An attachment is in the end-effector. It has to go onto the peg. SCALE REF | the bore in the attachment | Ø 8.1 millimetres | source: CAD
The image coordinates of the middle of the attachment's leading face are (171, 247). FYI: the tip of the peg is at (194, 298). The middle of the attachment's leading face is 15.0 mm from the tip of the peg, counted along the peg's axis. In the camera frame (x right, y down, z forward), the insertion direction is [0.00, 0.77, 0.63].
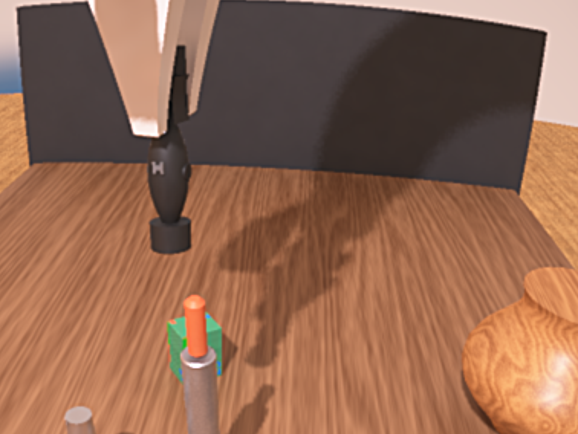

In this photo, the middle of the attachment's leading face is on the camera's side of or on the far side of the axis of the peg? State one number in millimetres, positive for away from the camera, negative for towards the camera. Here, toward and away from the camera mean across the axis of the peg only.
12.3

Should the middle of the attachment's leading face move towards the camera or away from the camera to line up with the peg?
towards

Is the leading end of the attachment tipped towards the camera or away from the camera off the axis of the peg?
towards

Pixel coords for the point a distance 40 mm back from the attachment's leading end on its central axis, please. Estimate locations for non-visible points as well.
(167, 140)

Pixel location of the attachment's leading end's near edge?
(171, 254)

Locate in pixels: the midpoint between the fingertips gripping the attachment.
(166, 124)

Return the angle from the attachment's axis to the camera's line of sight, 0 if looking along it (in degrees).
71 deg

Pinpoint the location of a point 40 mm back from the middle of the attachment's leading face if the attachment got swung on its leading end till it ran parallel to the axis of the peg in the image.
(163, 146)

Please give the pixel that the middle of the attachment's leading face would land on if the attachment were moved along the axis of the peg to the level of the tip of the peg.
(173, 281)
